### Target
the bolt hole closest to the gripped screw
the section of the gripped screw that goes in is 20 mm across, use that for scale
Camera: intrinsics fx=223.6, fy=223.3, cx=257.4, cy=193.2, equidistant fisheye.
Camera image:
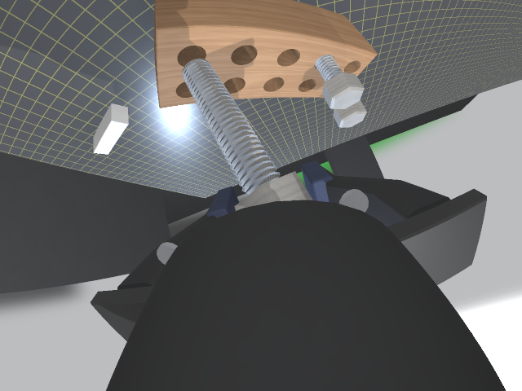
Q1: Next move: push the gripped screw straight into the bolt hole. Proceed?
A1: Not yet. Tilt the gripped screw's back end 10 degrees left and 3 degrees farther from the camera, pivoting on its tip. Move the gripped screw 0.0006 m left and 0.0017 m farther from the camera. Then push it straight in.
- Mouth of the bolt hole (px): (191, 56)
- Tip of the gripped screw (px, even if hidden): (195, 69)
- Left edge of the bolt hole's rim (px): (177, 61)
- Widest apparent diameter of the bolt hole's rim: 30 px
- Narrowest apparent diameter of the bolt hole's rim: 21 px
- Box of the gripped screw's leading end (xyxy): [182, 58, 208, 80]
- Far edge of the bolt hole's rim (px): (194, 66)
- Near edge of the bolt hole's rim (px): (189, 46)
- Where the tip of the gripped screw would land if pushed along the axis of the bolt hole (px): (192, 55)
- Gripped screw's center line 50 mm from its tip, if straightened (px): (211, 130)
